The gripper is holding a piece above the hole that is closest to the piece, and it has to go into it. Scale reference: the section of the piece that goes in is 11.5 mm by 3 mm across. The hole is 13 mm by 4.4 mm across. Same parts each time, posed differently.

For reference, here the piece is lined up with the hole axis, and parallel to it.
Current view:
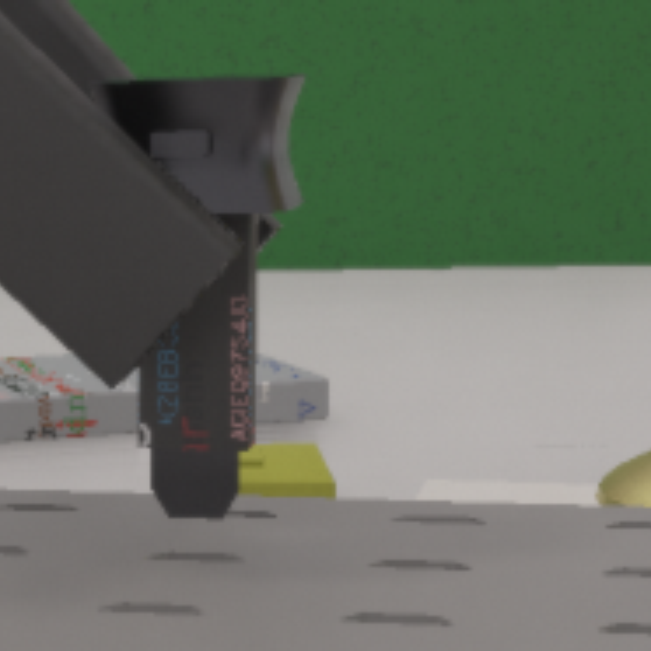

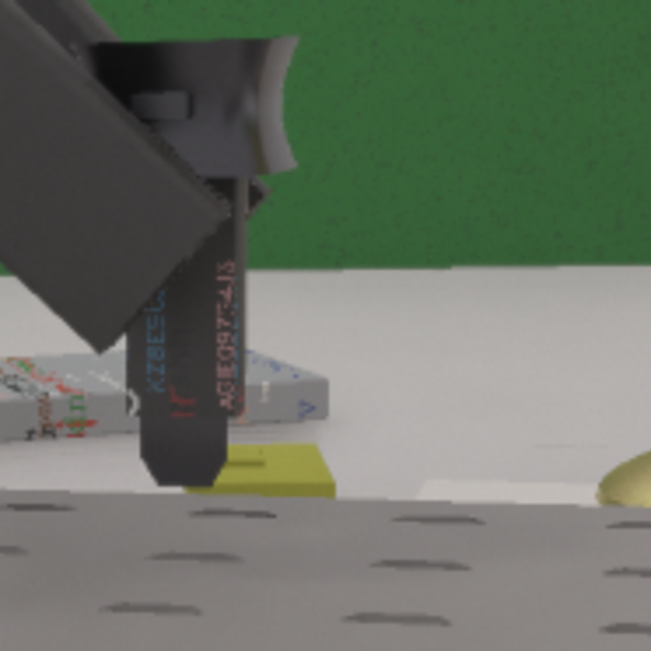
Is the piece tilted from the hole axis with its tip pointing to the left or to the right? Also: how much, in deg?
0 deg
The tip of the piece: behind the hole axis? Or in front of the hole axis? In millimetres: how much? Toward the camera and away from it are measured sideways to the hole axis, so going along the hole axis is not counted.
in front, 1 mm
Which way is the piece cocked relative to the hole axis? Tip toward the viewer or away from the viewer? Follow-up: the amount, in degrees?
0 deg
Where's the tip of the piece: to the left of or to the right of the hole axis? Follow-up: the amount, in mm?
left, 1 mm
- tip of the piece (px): (185, 486)
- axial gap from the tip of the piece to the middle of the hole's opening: 10 mm

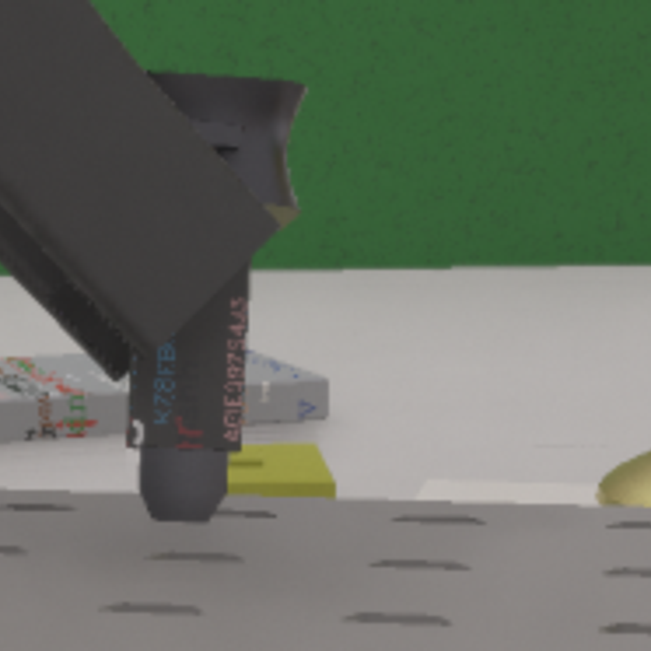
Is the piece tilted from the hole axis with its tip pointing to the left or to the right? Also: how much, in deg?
left, 3 deg
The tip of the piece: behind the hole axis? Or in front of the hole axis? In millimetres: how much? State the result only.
0 mm
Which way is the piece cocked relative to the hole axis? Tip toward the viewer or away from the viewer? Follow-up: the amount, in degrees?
toward, 14 deg
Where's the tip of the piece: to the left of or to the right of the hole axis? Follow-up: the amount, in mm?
left, 2 mm
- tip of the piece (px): (179, 521)
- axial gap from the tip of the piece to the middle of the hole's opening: 5 mm
